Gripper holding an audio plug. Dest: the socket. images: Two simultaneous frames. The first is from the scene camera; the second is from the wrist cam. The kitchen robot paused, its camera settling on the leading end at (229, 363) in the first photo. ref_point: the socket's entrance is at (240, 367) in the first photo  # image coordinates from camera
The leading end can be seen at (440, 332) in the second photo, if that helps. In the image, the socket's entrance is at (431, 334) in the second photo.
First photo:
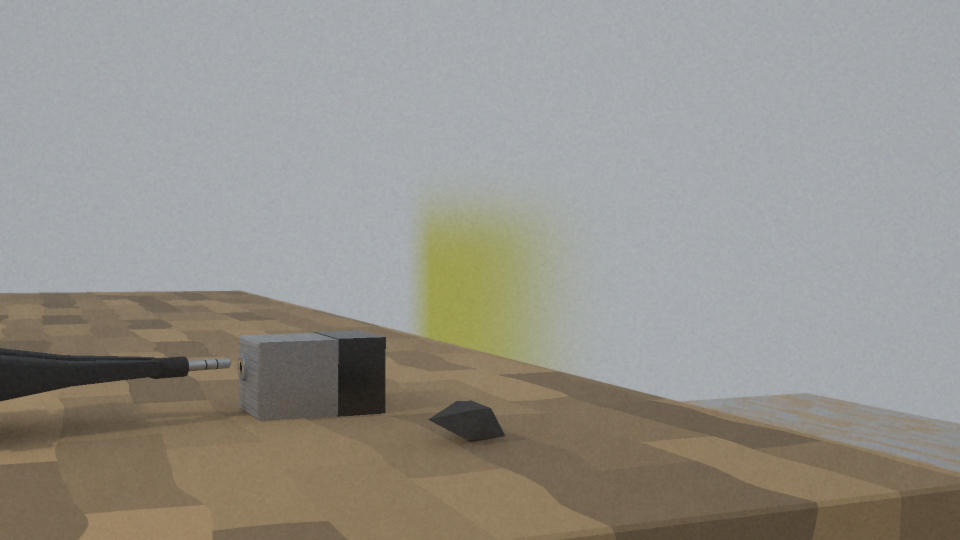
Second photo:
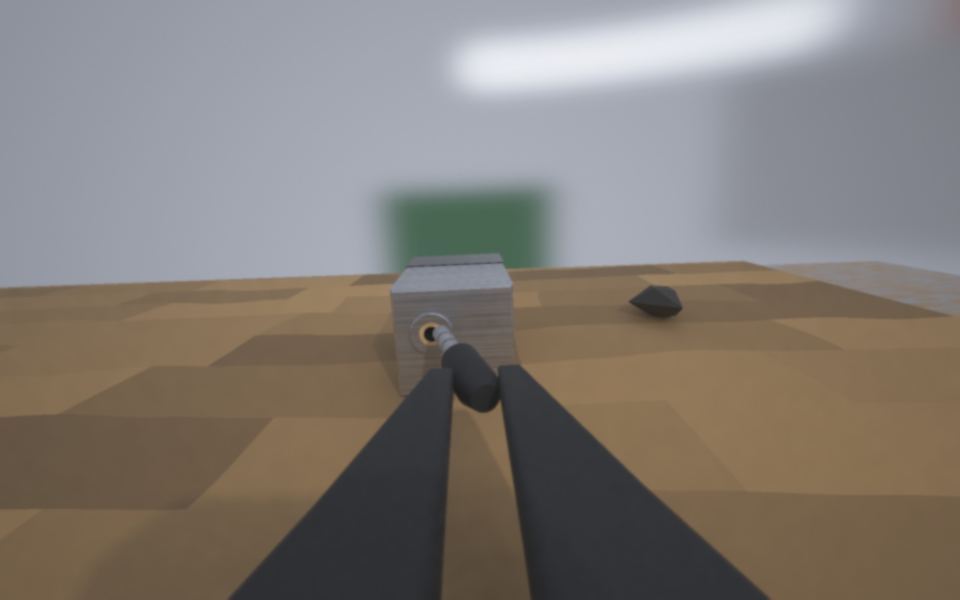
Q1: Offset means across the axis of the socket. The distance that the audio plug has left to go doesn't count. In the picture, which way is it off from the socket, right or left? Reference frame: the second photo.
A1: right
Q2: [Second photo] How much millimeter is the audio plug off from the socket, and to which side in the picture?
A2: 3.3 mm to the right
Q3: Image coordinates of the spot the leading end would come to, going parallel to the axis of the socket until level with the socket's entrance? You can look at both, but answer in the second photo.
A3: (441, 325)
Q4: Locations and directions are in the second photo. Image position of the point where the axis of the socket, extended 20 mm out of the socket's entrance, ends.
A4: (426, 353)
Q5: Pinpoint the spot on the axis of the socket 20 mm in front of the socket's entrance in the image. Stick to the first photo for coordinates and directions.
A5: (208, 368)
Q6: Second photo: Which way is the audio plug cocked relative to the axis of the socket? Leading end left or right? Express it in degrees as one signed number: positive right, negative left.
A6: -15
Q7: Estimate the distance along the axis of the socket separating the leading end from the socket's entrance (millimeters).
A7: 8.4 mm
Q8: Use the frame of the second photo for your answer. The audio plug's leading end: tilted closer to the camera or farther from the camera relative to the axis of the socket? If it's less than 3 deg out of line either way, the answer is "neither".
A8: Farther
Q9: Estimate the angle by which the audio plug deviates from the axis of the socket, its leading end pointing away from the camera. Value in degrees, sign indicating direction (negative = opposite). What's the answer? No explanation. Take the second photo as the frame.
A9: 5
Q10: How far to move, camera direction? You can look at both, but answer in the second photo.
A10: 4.5 mm away from the camera.
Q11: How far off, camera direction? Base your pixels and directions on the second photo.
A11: 4.5 mm too close to the camera.
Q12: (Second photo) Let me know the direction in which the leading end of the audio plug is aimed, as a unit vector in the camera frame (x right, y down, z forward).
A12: [-0.30, -0.21, 0.93]
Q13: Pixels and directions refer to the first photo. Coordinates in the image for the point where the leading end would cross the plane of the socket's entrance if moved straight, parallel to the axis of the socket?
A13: (242, 362)
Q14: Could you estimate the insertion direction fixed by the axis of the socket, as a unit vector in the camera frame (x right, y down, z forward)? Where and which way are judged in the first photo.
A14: [0.89, 0.00, 0.45]
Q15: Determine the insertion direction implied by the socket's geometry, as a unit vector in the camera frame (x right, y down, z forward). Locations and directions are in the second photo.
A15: [-0.03, -0.24, 0.97]
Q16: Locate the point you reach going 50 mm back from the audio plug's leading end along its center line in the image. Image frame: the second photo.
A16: (478, 388)
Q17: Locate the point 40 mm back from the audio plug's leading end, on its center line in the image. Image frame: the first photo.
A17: (168, 367)
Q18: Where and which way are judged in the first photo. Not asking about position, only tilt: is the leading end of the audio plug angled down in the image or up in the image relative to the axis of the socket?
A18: Up
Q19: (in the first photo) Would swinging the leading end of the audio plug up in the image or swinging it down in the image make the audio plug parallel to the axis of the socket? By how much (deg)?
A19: Down, 2 deg
